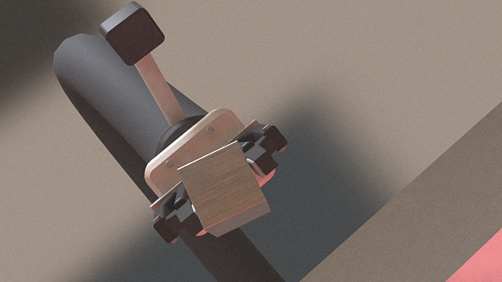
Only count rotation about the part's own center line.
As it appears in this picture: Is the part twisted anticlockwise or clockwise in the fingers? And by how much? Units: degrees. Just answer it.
Clockwise, 15 deg
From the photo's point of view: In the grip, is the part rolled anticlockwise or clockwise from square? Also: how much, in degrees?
Clockwise, 15 deg
